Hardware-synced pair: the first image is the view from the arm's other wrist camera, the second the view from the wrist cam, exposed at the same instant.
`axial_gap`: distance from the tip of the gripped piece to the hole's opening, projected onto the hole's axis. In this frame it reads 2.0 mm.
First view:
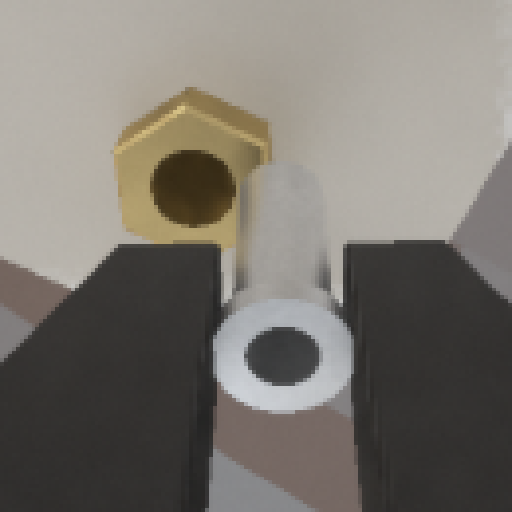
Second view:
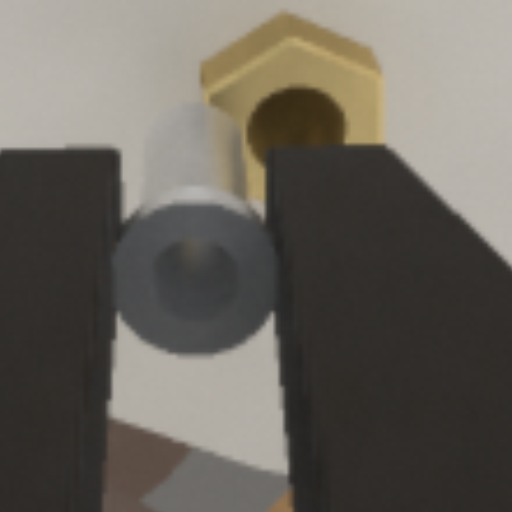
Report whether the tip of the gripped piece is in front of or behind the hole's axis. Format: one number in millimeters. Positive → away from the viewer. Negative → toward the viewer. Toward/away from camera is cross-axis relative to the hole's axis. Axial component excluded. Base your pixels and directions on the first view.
-1.6

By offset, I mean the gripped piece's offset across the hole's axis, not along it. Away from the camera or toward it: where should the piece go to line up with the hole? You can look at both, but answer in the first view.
Away from it

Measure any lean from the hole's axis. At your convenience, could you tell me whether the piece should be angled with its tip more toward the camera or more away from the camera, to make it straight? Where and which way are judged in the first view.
Away

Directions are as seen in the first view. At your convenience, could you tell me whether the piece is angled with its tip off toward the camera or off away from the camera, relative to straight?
Toward

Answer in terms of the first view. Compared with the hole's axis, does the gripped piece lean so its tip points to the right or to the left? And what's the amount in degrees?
4.1° left

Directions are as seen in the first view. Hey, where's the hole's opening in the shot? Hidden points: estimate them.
(192, 188)

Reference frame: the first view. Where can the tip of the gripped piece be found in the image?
(281, 198)

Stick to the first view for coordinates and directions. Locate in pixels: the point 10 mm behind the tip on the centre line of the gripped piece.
(282, 270)

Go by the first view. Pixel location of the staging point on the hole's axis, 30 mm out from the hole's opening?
(130, 403)

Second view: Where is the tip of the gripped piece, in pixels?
(193, 149)

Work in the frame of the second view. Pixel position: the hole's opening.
(296, 131)

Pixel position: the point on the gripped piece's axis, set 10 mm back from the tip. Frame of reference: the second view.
(194, 208)

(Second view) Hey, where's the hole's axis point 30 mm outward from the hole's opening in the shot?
(372, 409)

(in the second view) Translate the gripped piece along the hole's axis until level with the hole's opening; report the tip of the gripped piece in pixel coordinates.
(192, 136)

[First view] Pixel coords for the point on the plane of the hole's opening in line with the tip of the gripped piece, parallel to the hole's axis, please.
(282, 188)
